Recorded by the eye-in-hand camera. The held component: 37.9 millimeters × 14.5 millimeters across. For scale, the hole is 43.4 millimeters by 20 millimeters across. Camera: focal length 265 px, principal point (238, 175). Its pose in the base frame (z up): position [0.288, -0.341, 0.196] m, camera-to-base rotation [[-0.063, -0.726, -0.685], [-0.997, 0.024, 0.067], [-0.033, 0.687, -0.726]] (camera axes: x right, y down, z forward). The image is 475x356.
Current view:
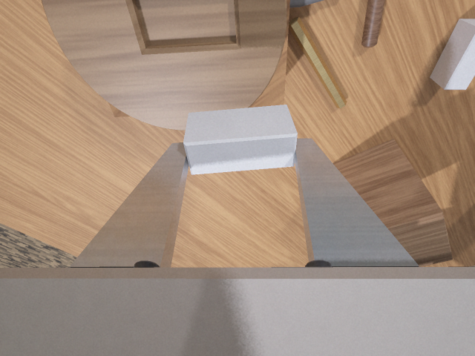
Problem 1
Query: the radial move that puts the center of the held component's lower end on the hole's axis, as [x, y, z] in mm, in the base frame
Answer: [28.5, 22.9, 0.0]
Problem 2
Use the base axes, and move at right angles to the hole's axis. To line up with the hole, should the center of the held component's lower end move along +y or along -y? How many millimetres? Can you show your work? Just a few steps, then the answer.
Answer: Move right ≈ -32.0 mm, along [-0.38, -0.92, 0.00]
Move to the far side ≈ -17.6 mm, along [-0.92, 0.38, 0.00]
y: -32.0 × -0.92 + -17.6 × 0.38 = 22.8 mm
Answer: 22.8 mm +y
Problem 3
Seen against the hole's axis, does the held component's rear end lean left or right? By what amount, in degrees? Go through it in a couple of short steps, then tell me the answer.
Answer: Leading end at (238, 123)
20 mm back along its center line: (241, 154)
If it were straight, that would be at (236, 154)
The difference has a component of 4.1 px right
At about 2.81 px/mm, that's 4.1 / 2.81 = 1.5 mm
Its rear end leans asin(1.5 / 20) = 4° that way, so its leading end points left
Answer: 4 degrees right
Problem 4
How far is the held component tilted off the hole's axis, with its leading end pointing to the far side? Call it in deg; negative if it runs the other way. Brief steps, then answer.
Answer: Leading end at (238, 123)
20 mm back along its center line: (241, 154)
If it were straight, that would be at (236, 154)
The difference has a component of 1.6 px to the near side
At about 2.29 px/mm, that's 1.6 / 2.29 = 0.7 mm
Its rear end leans asin(0.7 / 20) = 2° that way, so its leading end points to the far side
Answer: 2
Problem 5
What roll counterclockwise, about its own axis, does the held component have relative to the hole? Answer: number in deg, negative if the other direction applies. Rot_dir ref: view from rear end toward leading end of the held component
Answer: 0
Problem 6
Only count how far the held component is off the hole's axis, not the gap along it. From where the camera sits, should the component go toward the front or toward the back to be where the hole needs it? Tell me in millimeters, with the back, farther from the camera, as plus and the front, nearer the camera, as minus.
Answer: -17.6 mm
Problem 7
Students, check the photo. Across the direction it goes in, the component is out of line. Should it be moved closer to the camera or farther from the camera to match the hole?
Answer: Closer
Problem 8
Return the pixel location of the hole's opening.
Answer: (185, 23)
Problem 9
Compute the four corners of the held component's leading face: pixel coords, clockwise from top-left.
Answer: (191, 113), (284, 105), (282, 133), (196, 140)
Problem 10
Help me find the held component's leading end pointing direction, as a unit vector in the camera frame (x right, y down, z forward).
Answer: [-0.05, -0.68, 0.73]
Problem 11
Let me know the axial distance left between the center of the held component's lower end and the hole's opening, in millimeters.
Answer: 37.7
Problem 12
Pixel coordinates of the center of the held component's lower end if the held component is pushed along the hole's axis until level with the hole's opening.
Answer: (241, 83)
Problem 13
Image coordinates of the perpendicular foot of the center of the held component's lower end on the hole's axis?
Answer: (165, 53)
